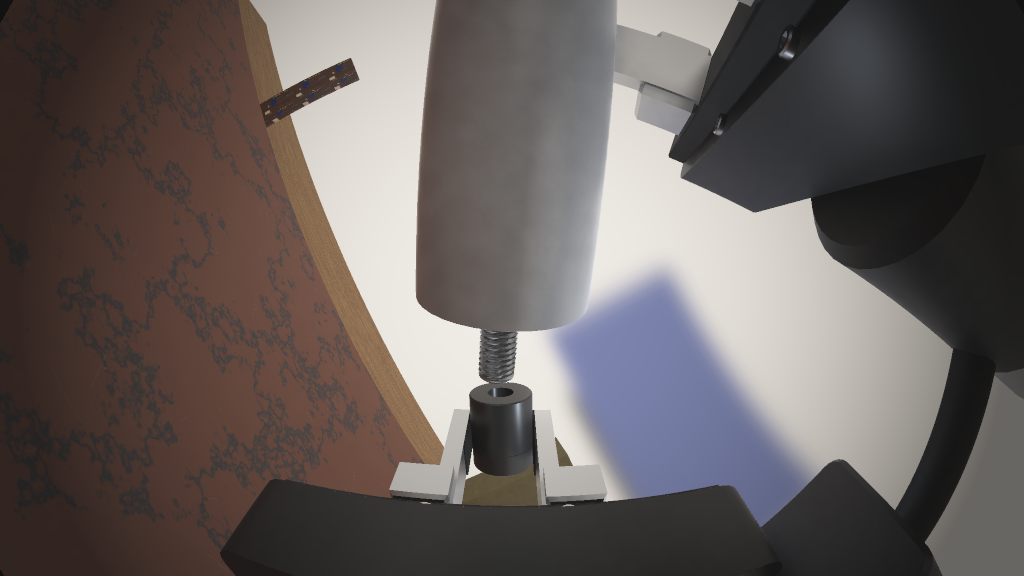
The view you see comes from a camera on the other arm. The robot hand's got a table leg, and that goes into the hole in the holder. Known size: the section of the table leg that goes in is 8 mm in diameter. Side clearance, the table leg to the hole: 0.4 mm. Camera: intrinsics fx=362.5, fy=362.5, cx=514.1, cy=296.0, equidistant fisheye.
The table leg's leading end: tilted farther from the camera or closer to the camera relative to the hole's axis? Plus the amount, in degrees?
Farther, 14°
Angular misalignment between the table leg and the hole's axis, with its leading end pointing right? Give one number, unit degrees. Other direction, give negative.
-5
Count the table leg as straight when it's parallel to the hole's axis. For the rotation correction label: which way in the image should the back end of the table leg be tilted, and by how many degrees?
Left, 5°
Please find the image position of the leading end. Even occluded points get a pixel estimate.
(496,374)
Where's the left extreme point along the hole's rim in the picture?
(487,392)
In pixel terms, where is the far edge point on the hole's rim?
(500,387)
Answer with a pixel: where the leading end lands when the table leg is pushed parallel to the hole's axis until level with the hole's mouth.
(499,454)
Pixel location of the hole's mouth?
(500,392)
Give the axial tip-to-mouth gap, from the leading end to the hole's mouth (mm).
20.3 mm
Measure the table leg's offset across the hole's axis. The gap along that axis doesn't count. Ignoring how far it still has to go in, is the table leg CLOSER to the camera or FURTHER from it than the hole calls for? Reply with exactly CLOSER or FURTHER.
CLOSER
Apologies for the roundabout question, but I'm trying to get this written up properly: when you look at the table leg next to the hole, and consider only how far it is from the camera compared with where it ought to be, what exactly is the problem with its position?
It's too close to the camera
